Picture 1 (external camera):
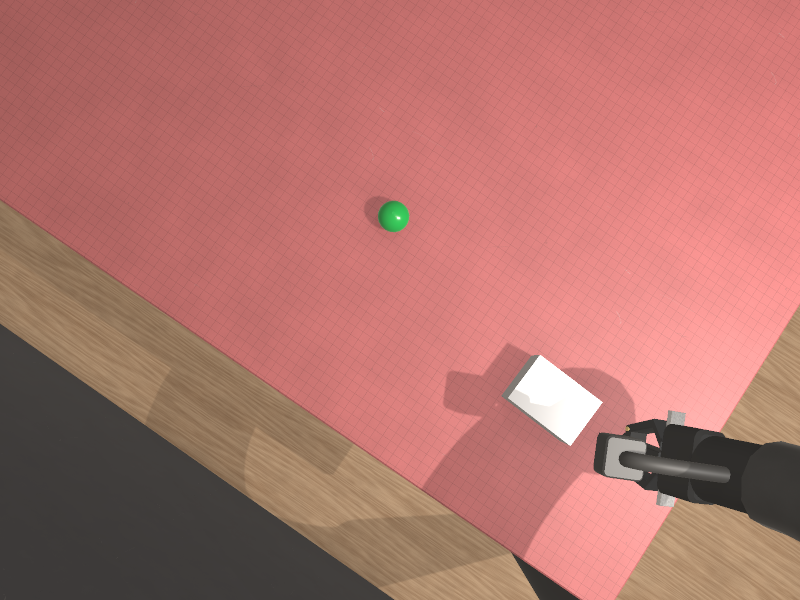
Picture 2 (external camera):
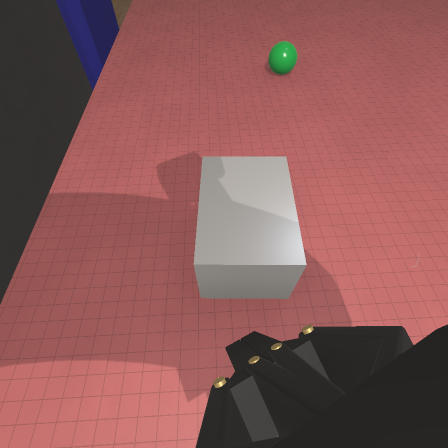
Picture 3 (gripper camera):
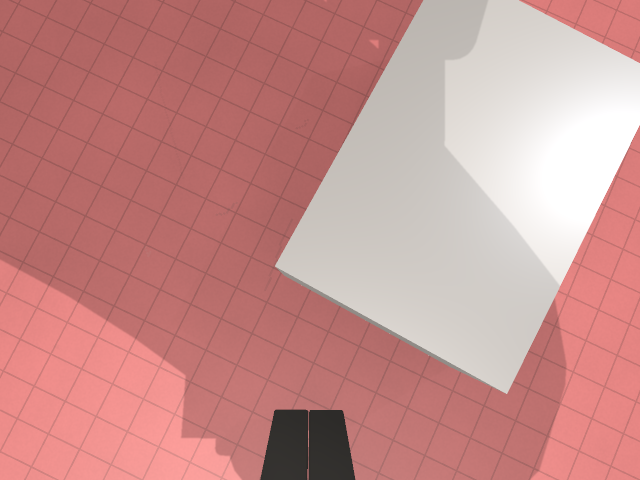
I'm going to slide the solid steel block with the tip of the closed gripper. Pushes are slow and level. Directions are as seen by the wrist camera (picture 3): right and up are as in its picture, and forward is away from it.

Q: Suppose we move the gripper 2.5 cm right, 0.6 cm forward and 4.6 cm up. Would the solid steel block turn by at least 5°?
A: No
